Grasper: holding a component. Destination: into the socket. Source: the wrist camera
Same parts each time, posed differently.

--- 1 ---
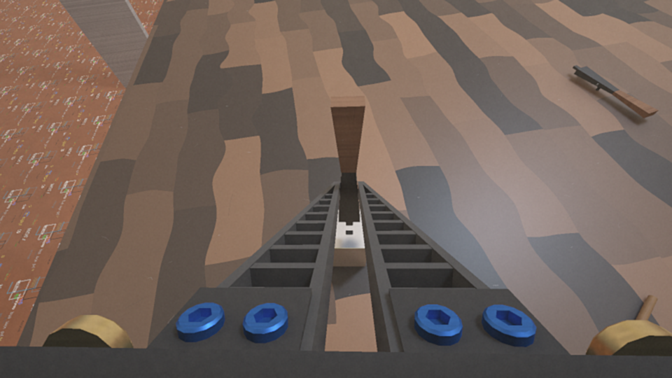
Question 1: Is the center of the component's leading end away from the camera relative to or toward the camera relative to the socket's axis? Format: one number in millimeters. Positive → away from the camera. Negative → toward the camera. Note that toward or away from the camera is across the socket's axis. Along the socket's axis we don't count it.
0
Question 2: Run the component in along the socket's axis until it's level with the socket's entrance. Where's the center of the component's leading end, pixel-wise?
(349,232)
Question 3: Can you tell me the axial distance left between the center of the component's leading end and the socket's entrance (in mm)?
11 mm

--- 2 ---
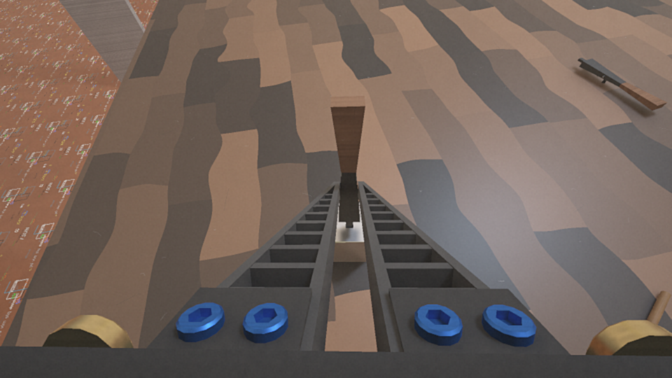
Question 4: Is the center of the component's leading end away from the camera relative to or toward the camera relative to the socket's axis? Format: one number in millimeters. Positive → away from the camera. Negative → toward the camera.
0
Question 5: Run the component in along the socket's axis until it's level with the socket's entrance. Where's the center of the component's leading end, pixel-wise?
(349,225)
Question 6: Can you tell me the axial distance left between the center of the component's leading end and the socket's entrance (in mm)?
2 mm

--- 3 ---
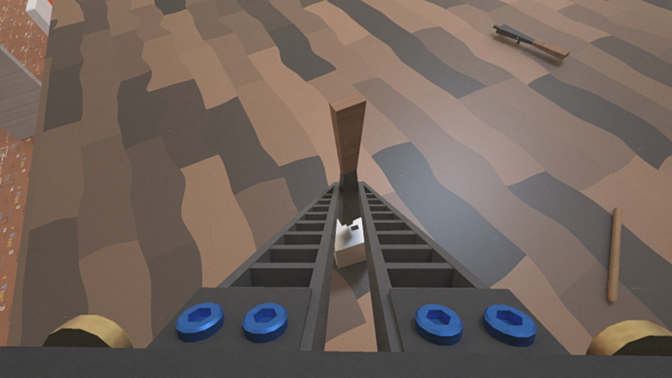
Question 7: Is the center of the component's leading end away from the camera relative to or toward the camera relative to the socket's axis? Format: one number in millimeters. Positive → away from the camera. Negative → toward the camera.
1
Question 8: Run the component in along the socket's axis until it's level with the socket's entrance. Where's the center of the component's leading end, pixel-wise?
(349,226)
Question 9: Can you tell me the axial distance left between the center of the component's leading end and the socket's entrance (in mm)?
4 mm

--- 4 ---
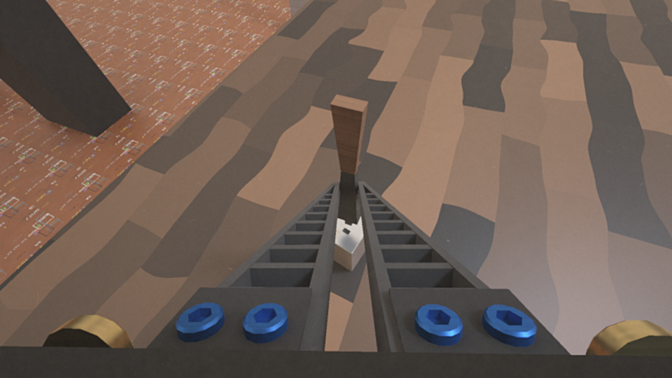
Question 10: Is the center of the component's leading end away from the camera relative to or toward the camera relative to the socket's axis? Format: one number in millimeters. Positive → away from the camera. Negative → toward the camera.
1
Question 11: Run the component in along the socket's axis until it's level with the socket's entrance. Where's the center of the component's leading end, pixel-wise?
(348,230)
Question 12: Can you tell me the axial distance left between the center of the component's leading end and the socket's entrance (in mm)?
9 mm
